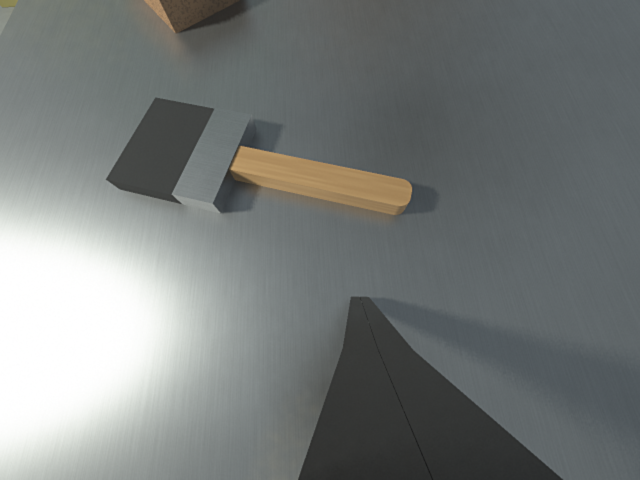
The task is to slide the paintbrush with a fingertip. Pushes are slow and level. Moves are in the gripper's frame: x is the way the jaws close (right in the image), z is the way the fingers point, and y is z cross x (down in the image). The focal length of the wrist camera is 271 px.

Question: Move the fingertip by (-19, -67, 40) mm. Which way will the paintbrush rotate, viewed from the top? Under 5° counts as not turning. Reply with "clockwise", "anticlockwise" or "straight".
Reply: anticlockwise

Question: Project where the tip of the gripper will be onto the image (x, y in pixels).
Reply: (326, 172)

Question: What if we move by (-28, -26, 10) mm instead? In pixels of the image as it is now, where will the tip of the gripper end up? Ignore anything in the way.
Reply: (308, 247)
